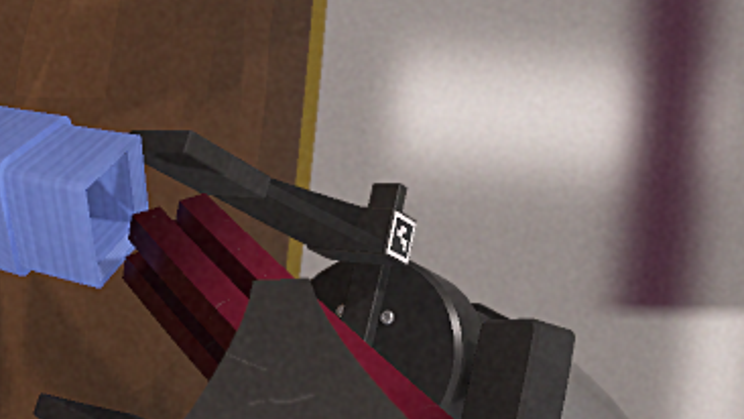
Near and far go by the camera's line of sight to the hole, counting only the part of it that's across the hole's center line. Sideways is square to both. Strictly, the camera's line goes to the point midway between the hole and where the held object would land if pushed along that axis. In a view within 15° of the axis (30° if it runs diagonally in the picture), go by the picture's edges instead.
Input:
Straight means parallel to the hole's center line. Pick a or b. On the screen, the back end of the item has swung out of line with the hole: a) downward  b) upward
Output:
a
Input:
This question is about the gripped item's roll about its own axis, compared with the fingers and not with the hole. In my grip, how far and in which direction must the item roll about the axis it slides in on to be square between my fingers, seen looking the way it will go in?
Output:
8° counterclockwise
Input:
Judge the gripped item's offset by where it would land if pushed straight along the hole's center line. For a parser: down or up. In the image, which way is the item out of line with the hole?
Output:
down
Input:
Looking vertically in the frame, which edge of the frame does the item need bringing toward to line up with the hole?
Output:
The top edge
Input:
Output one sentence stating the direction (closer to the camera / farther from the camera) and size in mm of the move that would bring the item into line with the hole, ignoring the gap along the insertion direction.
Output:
Move it 5.3 mm closer to the camera.
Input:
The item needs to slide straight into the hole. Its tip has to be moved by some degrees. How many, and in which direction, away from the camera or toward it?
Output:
19 degrees, toward the camera.
